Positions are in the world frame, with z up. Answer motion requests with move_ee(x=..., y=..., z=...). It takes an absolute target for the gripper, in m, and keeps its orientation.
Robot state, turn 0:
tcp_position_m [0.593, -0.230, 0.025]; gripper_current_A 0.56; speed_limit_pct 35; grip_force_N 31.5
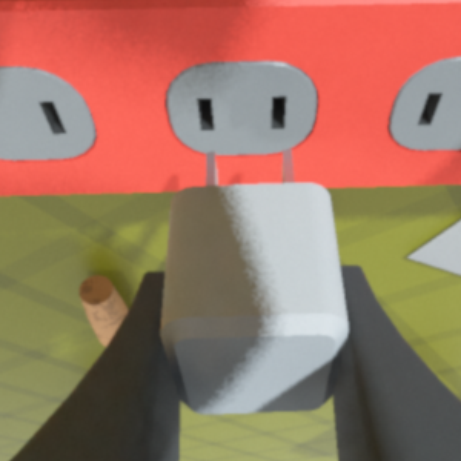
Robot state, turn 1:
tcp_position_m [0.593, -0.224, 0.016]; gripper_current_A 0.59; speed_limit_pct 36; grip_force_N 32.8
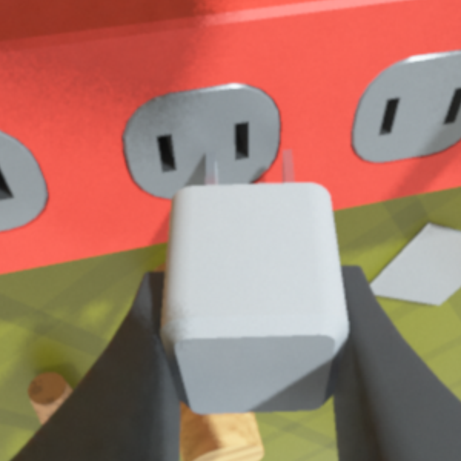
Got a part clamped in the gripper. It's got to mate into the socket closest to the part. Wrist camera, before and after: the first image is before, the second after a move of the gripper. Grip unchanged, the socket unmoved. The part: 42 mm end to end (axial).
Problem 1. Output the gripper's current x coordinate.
0.593
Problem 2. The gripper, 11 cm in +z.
move_ee(x=0.593, y=-0.224, z=0.126)
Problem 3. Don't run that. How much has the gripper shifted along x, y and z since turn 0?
[0.000, 0.006, -0.009]
